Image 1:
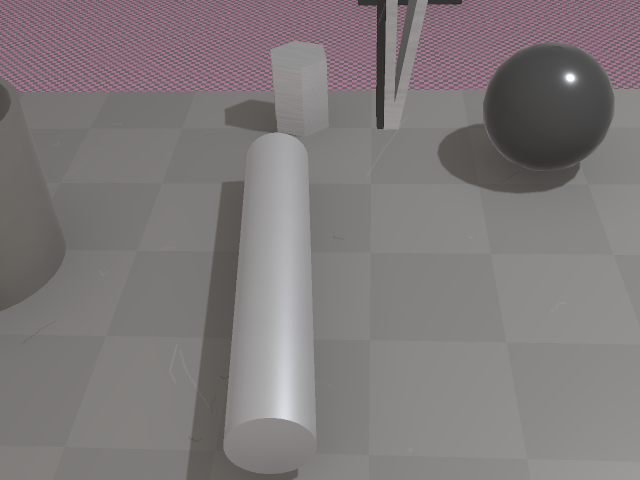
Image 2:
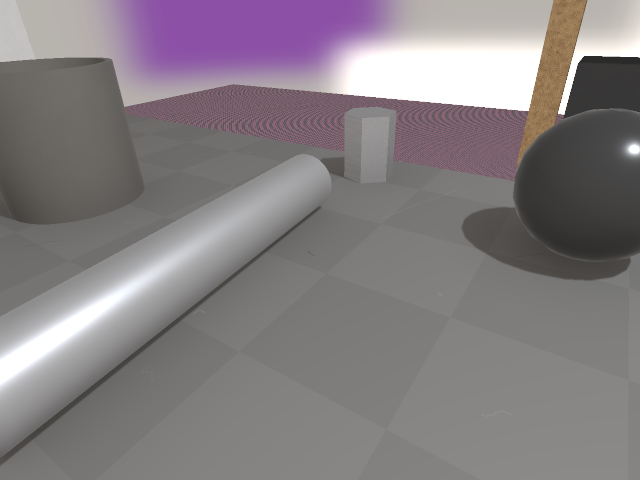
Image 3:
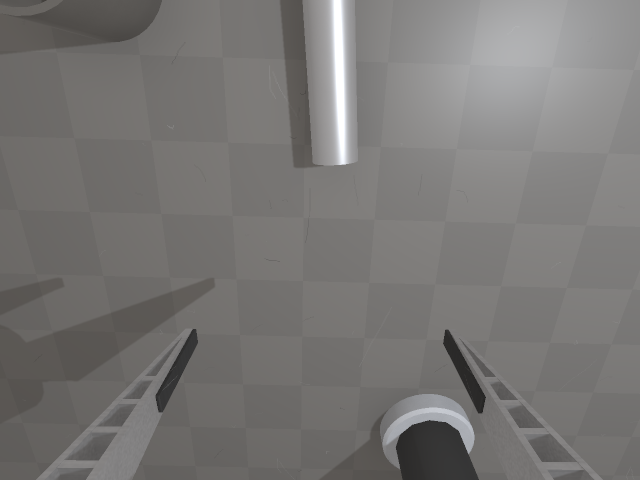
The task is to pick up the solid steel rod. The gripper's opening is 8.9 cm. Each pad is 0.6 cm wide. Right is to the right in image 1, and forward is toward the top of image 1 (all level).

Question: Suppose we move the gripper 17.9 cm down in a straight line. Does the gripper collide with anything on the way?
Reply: Yes
